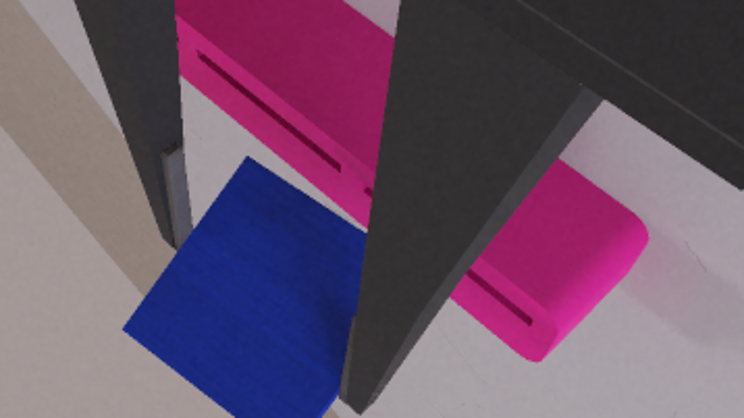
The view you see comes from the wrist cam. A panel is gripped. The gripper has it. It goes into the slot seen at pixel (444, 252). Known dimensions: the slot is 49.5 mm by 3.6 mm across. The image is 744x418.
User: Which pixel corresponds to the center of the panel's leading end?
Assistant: (334, 213)
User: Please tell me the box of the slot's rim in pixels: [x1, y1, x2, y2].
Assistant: [362, 182, 533, 326]
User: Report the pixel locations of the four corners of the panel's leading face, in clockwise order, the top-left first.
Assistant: (247, 155), (425, 271), (426, 276), (251, 161)
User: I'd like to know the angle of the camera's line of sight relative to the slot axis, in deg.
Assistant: 65
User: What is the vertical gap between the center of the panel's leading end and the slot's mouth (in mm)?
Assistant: 12.4
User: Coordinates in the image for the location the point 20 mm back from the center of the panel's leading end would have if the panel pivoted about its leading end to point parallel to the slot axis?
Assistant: (268, 274)
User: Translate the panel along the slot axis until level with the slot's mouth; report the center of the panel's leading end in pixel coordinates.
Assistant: (373, 177)
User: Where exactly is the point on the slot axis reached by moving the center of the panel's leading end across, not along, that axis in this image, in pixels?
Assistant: (405, 289)
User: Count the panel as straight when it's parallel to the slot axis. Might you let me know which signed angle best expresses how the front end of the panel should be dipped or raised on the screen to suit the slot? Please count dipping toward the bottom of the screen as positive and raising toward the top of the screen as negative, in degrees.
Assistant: +10°
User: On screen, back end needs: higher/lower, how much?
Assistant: Higher, 10°
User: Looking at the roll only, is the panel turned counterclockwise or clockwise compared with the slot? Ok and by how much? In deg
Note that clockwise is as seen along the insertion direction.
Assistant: 1° counterclockwise
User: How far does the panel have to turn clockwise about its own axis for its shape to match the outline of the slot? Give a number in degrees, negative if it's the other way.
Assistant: 1
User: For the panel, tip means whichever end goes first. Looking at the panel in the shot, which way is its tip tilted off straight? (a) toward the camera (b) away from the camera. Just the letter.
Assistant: a
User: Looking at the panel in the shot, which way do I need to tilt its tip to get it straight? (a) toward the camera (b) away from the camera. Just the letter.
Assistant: b
